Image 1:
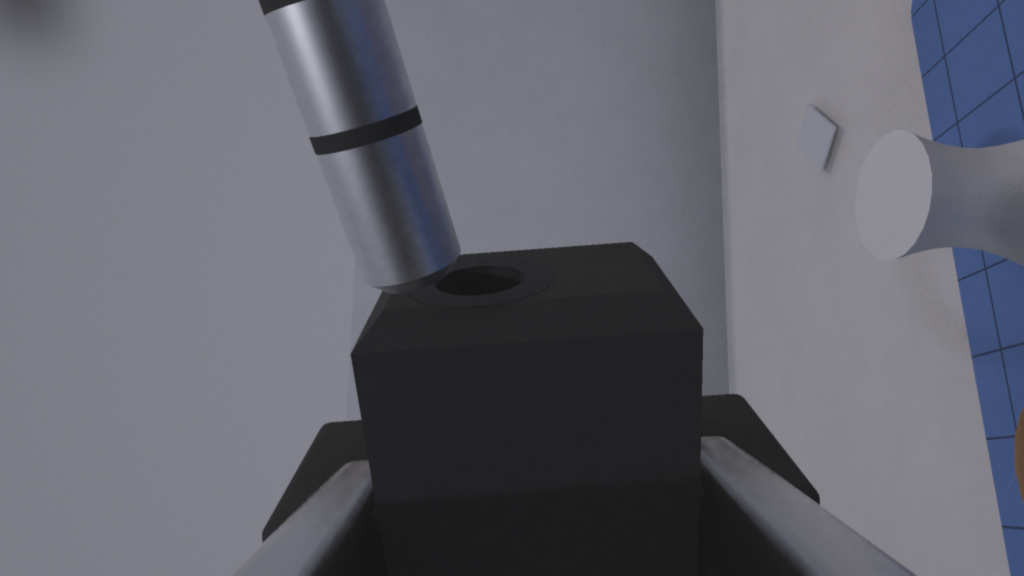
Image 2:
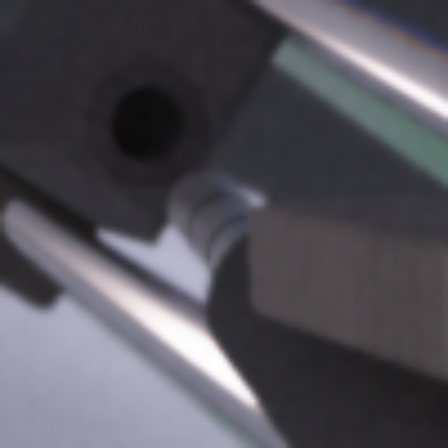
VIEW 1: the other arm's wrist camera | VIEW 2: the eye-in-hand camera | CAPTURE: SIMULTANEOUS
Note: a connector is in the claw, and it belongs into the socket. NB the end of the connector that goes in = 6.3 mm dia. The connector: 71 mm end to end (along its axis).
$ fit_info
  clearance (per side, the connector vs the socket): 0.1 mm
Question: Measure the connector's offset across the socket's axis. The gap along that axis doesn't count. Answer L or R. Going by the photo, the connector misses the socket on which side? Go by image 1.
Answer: L
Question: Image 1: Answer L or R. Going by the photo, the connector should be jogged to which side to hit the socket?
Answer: R
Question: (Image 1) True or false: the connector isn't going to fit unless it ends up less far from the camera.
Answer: False
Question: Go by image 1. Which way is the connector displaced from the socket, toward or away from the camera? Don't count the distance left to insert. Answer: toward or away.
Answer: toward
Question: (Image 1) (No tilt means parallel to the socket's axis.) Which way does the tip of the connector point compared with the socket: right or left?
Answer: Right
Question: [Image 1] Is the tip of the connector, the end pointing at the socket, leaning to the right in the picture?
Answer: Yes
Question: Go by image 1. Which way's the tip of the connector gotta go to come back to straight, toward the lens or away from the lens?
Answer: Toward
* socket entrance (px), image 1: (479, 280)
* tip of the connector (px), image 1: (416, 277)
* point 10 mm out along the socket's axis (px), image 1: (466, 143)
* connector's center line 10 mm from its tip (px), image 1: (363, 120)
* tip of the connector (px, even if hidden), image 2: (201, 203)
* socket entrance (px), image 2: (148, 124)
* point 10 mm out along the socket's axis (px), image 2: (179, 127)
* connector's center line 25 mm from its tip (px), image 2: (273, 283)
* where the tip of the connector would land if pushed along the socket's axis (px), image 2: (192, 201)
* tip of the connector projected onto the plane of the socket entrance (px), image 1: (421, 319)
